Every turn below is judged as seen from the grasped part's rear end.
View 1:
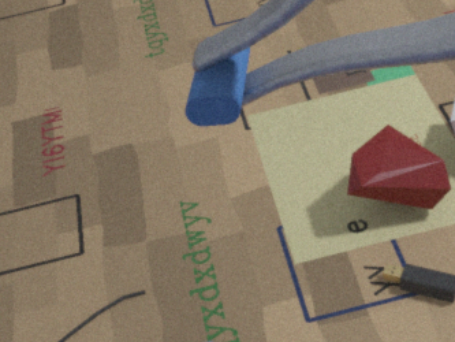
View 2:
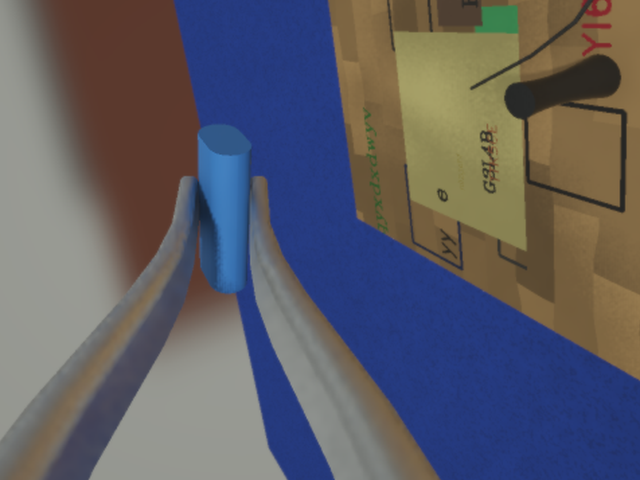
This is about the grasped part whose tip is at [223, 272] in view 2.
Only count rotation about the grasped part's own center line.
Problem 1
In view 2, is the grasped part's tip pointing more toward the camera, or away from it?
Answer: away
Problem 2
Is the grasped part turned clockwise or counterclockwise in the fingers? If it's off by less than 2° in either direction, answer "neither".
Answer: counterclockwise
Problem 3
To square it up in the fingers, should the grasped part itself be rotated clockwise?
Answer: yes
